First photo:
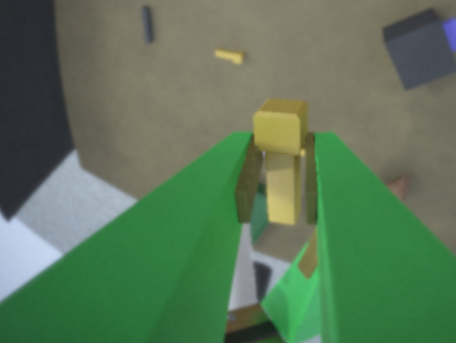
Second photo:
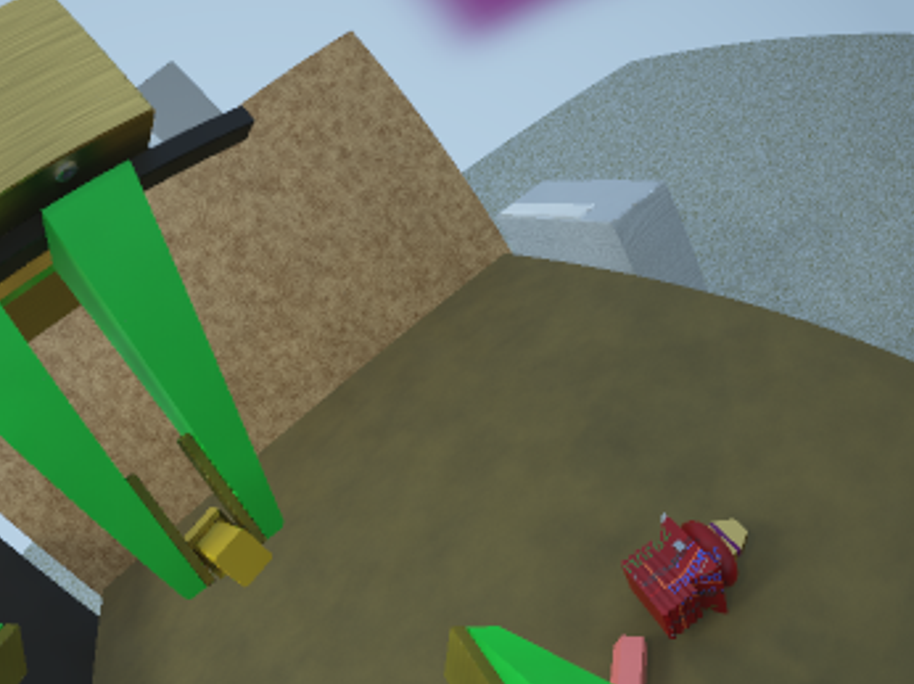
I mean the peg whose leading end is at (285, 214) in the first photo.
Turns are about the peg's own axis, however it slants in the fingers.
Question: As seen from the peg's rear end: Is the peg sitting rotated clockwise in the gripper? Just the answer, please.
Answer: yes
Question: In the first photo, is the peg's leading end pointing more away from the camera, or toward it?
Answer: away
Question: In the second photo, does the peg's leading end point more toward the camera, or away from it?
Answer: toward
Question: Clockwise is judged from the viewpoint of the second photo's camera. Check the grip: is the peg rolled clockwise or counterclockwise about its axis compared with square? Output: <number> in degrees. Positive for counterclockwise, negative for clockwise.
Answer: 11
